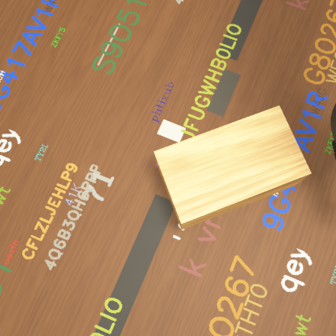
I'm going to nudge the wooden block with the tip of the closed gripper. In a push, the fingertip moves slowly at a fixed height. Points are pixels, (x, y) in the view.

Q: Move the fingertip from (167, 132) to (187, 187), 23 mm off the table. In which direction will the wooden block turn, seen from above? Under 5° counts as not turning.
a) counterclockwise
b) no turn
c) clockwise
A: a
